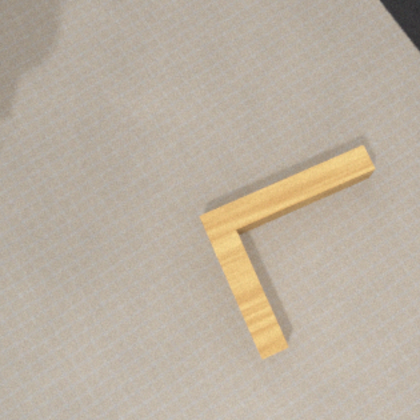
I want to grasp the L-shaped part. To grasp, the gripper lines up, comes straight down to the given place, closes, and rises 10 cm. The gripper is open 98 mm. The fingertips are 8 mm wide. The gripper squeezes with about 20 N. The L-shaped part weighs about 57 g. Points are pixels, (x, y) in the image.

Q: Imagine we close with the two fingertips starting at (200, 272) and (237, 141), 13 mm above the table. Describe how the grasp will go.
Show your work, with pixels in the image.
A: Way in: clear.
The fingers overlap it by 11 mm from their tips.
They only catch its edge, so the first finger pushes it aside.
Answer: A finger catches its edge, and pushes it aside.
